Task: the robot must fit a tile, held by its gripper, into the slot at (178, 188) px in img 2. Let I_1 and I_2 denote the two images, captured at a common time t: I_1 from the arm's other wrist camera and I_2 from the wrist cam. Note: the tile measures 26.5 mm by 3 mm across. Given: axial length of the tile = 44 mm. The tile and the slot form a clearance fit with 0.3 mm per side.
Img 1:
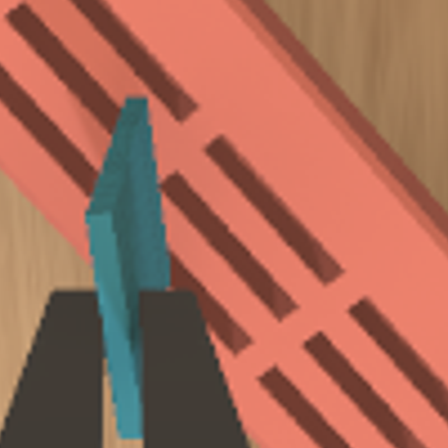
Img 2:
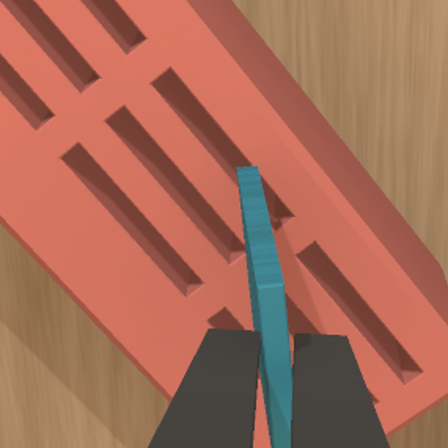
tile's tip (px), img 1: [149, 186]
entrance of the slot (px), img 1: [228, 247]
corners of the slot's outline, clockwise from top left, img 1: [157, 186], [176, 170], [298, 307], [280, 321]
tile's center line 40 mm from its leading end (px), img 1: [119, 314]
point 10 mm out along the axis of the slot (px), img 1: [232, 275]
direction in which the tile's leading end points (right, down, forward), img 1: [0.10, -0.26, 0.96]
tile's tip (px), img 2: [256, 254]
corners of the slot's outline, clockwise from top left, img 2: [104, 121], [123, 106], [248, 251], [229, 265]
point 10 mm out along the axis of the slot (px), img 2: [173, 212]
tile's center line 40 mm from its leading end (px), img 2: [278, 379]
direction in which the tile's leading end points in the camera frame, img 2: [-0.08, -0.43, 0.90]
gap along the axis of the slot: 0.8 mm
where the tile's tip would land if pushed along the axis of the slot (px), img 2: [256, 252]
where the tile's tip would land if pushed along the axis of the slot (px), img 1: [149, 184]
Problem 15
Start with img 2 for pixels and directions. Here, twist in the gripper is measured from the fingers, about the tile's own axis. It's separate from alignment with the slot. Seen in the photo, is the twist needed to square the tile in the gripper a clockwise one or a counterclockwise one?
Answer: It's a clockwise twist.
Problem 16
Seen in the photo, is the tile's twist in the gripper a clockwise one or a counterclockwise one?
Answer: It's a counterclockwise twist.
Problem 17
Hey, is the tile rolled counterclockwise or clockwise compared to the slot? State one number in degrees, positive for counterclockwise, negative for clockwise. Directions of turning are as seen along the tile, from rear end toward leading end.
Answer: -33.4
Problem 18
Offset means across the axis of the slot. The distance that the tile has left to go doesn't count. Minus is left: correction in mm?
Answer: -12.1 mm
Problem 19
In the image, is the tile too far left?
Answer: No
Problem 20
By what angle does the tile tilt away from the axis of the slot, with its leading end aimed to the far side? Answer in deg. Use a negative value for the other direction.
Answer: +1.4
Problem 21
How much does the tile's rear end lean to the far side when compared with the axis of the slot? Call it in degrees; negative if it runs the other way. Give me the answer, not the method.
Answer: -1.4
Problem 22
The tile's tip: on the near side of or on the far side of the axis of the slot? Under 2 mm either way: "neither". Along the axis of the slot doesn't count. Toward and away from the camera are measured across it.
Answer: far side
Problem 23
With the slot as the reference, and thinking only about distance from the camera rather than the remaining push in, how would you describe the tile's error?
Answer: Further from the camera than the target
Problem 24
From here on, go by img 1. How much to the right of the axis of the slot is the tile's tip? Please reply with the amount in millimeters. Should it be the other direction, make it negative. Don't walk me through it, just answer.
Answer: -10.6
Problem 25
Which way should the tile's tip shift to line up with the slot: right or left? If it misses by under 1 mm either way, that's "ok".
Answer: right
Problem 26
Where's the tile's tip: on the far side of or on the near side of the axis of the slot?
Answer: near side
